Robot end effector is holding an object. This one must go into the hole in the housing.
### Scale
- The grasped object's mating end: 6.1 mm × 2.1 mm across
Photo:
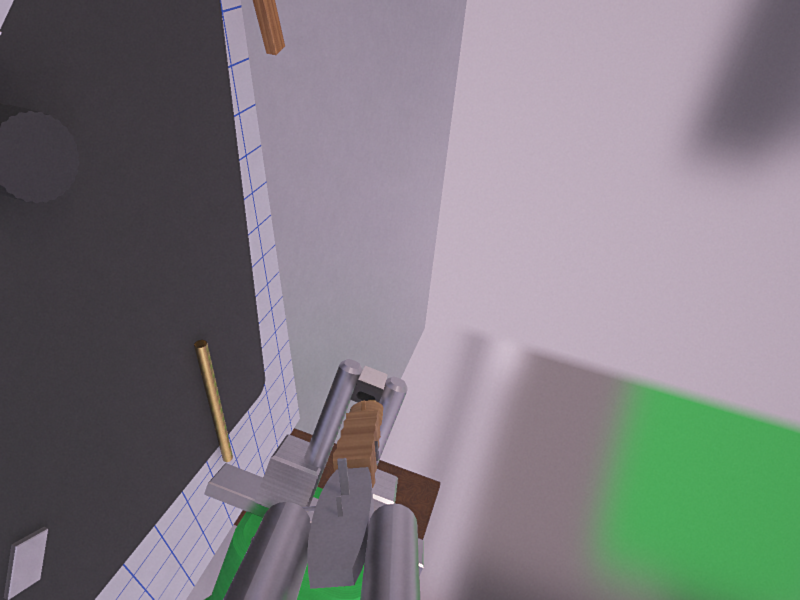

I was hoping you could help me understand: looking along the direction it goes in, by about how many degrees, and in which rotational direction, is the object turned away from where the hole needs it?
26° counterclockwise
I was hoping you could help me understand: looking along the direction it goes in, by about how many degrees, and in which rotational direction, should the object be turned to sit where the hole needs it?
26° clockwise
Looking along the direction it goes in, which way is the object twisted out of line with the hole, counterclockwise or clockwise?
It's twisted 26° counterclockwise out of line.
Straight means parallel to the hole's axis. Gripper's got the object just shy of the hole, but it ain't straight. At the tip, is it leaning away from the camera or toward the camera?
Away
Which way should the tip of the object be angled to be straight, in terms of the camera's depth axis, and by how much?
Toward the camera, 2°
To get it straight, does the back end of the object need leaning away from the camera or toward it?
Away from the camera
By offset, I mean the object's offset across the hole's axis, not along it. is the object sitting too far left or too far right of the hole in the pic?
too far right
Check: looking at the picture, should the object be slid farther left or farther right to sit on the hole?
Farther left
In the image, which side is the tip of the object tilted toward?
Left
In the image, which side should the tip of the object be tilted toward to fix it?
Right
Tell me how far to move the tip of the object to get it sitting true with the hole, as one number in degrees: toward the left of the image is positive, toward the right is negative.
-3°
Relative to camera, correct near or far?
Far
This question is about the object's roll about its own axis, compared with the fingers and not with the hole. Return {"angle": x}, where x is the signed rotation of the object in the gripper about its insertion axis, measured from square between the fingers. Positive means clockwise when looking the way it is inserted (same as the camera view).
{"angle": -6}
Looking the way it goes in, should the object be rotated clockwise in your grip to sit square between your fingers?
Yes
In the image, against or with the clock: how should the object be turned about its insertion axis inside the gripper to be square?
with the clock
